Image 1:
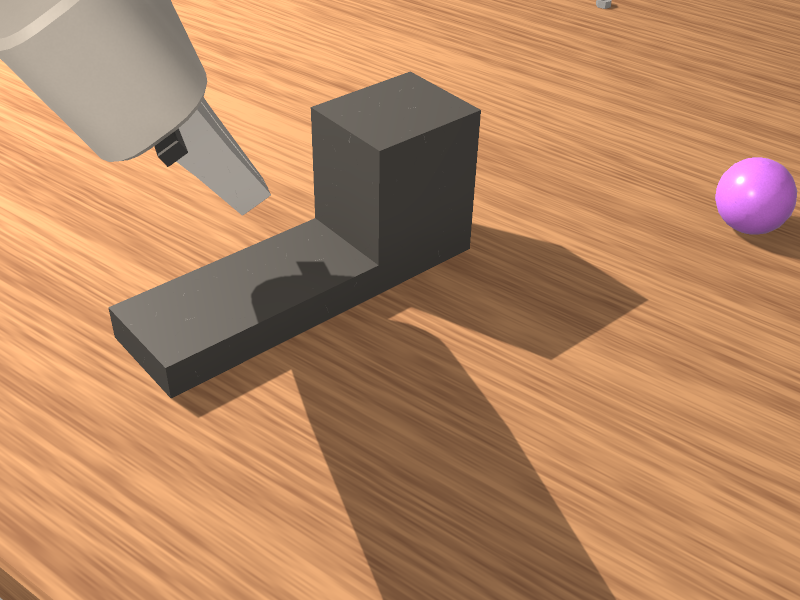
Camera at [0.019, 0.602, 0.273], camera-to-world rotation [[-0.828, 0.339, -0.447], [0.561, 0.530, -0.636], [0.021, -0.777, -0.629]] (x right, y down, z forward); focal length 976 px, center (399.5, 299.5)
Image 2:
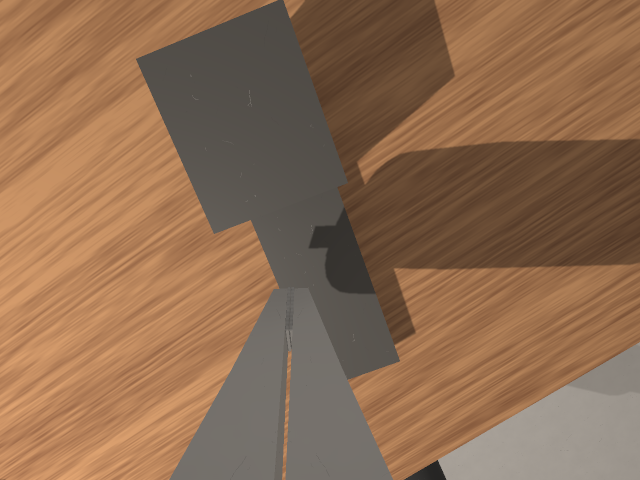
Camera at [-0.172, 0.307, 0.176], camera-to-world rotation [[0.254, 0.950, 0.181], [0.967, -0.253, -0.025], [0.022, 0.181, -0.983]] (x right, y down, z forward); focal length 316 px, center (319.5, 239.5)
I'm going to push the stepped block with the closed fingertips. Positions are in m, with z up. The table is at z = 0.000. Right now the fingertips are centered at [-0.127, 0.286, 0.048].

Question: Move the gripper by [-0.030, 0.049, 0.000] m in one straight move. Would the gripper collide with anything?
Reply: No.

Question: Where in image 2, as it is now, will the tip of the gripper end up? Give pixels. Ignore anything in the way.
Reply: [389, 198]

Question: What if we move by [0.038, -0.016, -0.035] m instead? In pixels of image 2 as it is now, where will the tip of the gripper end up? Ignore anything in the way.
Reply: [286, 345]

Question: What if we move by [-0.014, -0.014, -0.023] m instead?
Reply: [259, 263]

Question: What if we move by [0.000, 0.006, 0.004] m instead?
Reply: [305, 298]

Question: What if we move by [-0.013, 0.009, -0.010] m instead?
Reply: [305, 257]

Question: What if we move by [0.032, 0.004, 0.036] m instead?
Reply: [322, 422]
